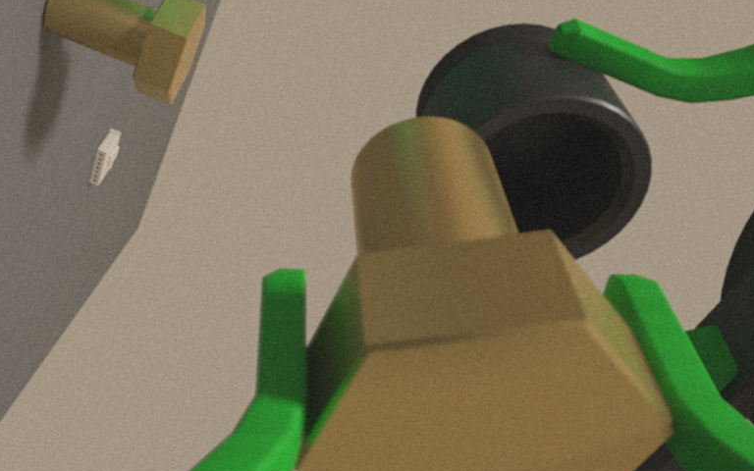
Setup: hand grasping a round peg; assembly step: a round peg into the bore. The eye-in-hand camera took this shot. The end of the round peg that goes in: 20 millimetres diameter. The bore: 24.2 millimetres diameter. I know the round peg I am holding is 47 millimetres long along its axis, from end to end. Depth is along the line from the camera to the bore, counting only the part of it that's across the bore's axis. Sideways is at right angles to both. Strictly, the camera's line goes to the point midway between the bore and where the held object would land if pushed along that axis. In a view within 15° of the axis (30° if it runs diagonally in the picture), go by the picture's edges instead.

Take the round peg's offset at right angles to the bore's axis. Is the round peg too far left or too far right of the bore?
left

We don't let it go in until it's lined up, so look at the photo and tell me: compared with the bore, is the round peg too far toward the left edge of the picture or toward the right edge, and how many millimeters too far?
Toward the left edge, 16 mm

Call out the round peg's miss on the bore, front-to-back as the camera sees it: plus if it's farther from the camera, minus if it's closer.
-12 mm

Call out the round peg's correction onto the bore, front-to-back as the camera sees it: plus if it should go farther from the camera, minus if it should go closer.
+12 mm

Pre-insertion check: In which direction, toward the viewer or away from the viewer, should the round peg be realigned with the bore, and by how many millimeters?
Away from the viewer, 12 mm
